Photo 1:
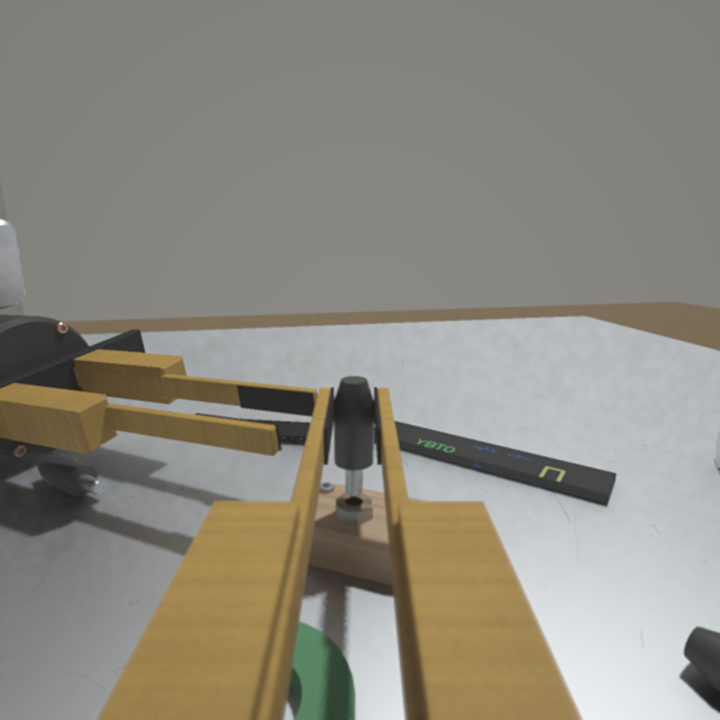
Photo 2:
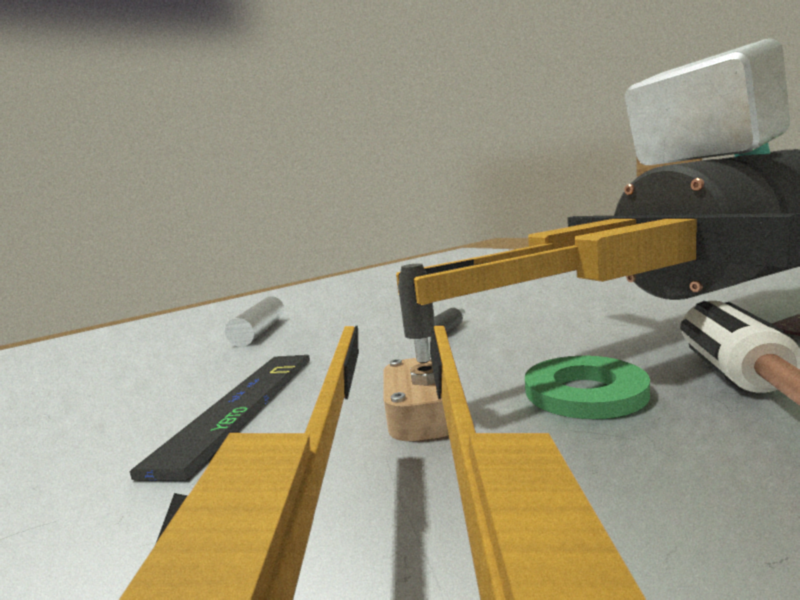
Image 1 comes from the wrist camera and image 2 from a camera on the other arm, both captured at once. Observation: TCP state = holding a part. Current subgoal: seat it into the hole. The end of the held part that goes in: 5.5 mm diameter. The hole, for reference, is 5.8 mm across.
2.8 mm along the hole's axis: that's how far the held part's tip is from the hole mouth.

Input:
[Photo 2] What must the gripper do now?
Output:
It's lined up and straight, so slide it straight in.
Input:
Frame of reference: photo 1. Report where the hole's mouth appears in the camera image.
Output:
[354, 501]
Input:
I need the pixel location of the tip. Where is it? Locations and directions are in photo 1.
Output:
[353, 493]
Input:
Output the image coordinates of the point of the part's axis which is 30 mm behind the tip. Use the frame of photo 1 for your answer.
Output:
[353, 402]
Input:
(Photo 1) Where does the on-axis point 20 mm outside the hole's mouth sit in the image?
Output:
[353, 442]
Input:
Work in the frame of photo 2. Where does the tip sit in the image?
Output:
[423, 361]
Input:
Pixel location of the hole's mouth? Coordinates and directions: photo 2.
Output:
[424, 368]
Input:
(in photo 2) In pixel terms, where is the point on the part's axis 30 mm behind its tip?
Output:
[414, 284]
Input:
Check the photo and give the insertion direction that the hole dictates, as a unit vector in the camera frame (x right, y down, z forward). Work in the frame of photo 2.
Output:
[0.13, 0.97, 0.22]
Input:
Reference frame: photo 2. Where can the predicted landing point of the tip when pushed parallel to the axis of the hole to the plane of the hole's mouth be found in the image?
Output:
[424, 368]
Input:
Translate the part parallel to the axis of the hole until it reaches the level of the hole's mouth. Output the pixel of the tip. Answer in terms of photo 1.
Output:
[353, 501]
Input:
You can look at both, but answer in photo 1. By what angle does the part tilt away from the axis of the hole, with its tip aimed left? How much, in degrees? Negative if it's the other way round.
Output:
0.2
